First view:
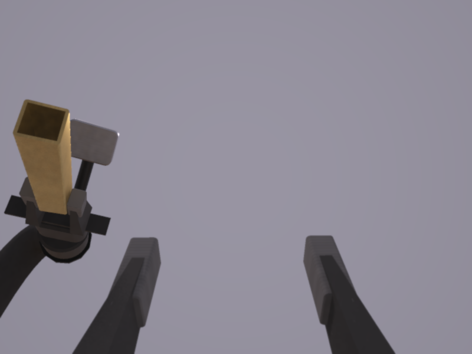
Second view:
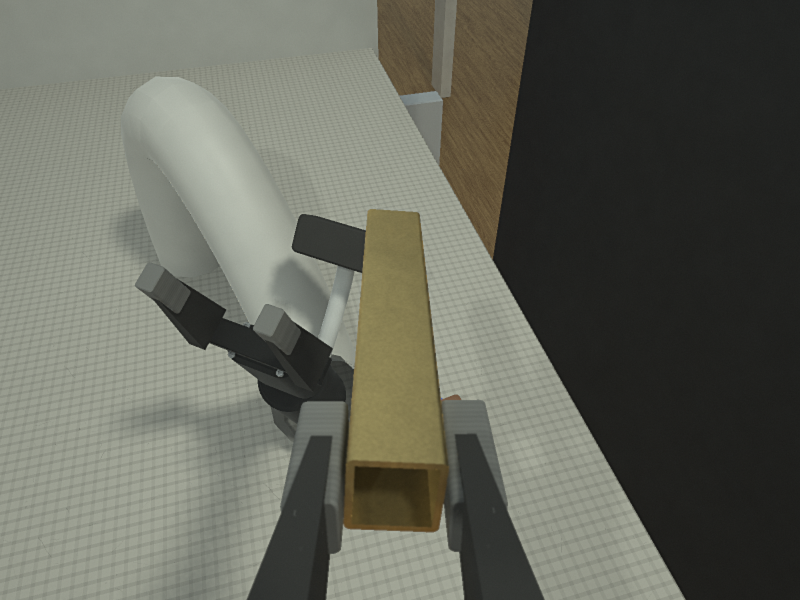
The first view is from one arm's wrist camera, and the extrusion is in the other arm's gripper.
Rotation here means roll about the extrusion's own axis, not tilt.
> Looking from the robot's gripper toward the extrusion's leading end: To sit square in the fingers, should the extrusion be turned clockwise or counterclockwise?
Counterclockwise
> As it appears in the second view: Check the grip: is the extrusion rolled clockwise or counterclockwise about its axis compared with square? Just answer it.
Clockwise
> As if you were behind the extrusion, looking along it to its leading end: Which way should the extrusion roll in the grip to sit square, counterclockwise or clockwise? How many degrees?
Counterclockwise, 5°
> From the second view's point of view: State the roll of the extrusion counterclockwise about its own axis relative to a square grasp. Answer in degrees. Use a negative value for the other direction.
-5
